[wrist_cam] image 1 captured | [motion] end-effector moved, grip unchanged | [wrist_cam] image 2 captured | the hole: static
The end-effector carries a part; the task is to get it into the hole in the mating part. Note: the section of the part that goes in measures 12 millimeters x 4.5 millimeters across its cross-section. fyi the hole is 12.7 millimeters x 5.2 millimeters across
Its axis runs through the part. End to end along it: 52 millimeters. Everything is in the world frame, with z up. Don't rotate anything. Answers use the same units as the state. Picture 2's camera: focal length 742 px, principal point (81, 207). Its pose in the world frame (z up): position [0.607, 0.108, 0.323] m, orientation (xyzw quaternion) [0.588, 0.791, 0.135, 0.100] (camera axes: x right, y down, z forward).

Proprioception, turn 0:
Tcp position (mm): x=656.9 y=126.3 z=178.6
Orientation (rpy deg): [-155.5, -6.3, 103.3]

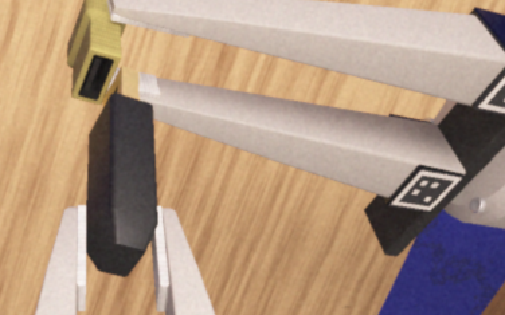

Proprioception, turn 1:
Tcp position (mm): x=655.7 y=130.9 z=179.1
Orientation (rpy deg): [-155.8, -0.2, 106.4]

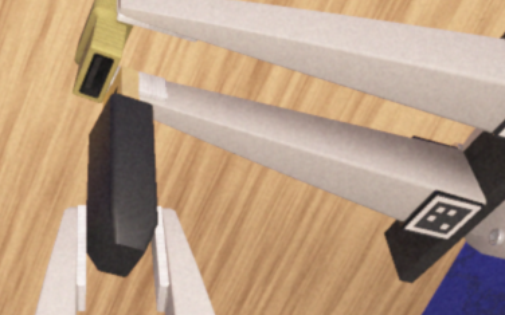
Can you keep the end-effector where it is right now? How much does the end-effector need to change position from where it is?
x=0.0 y=0.0 z=0.0
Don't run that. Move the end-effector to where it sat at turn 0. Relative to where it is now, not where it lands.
x=1.2 y=-4.6 z=-0.5
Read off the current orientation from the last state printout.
[-155.8, -0.2, 106.4]
